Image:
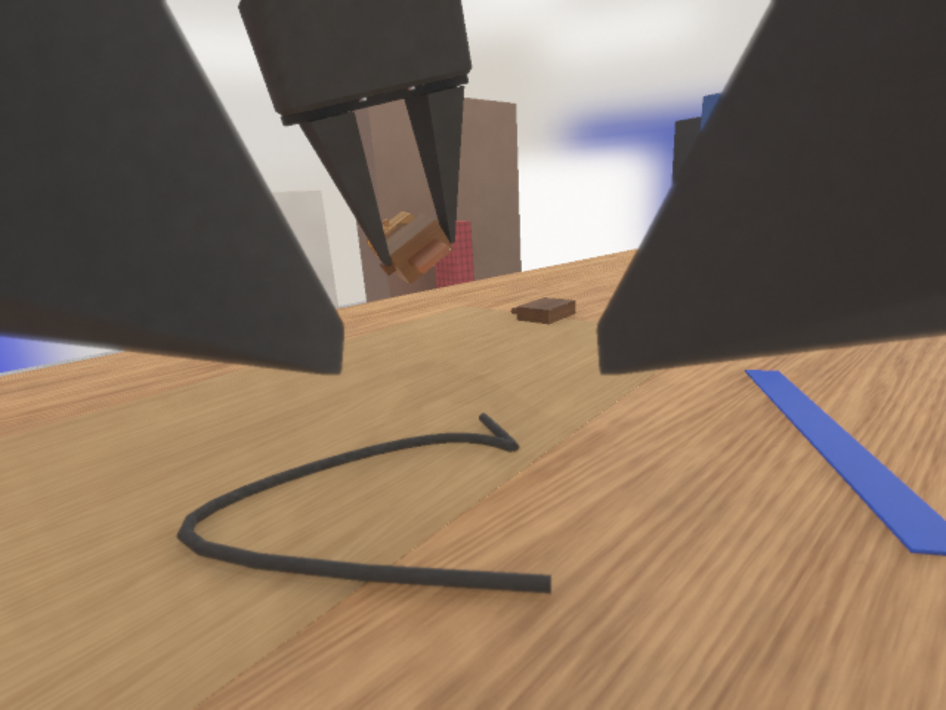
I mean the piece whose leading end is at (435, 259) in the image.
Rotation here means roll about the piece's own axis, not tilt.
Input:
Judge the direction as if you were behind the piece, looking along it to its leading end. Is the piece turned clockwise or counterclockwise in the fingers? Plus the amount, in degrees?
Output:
clockwise, 19°
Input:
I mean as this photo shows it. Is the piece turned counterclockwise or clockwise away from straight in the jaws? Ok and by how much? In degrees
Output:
counterclockwise, 19°
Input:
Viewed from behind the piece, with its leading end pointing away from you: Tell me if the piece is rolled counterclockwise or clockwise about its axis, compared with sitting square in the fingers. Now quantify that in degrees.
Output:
clockwise, 19°
